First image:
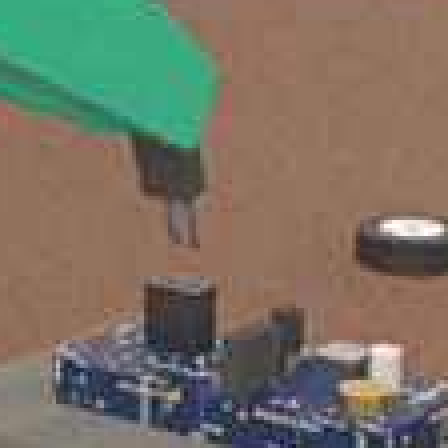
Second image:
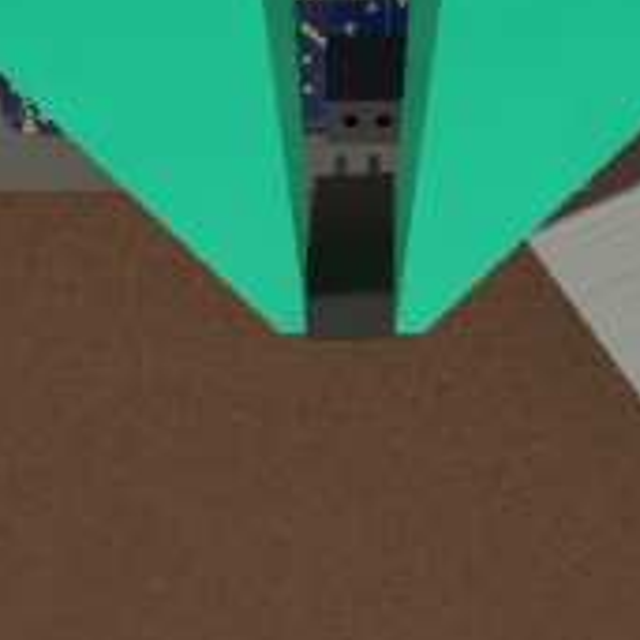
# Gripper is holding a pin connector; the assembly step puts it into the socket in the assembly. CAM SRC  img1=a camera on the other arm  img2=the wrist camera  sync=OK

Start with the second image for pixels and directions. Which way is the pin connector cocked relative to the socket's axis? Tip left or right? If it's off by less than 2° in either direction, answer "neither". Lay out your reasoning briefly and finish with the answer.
Tip at [357, 160]
30 mm back along its center line: [350, 291]
If it were straight, that would be at [358, 385]
The difference has a component of 6.2 px left
At about 10.67 px/mm, that's 6.2 / 10.67 = 0.6 mm
Its back end leans asin(0.6 / 30) = 1° that way, so its tip points right
Answer: neither

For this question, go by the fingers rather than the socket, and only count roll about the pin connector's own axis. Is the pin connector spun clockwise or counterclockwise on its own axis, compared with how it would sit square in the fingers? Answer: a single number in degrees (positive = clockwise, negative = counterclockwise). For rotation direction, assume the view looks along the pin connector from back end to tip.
-3

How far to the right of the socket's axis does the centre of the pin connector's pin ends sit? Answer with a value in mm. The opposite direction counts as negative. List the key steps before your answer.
Tip at [357, 160], socket at [367, 122]
Gap along the axis ≈ 6.1 mm
Pushed straight in, it lands at [357, 119]
Its miss has a component of 9.9 px left
Scale that way ≈ 9.26 px/mm
Offset = 9.9 / 9.26 = 1.1 mm
Answer: -1.1

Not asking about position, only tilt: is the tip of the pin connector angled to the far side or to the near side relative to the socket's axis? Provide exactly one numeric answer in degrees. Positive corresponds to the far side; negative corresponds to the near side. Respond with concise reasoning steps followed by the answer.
If it were straight, the pin connector would be seen about 42° from end-on
It's seen about 22° from end-on
Its back end leans 42 - 22 = 20° to the near side, so its tip points to the far side
Answer: +20

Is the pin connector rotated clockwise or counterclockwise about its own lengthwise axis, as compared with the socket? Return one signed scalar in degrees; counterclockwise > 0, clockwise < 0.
+3
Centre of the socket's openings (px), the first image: [181, 283]
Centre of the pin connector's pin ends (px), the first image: [185, 245]
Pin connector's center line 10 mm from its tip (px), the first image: [173, 186]
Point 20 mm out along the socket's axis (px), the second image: [368, 263]
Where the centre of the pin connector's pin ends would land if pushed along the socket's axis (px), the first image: [185, 285]
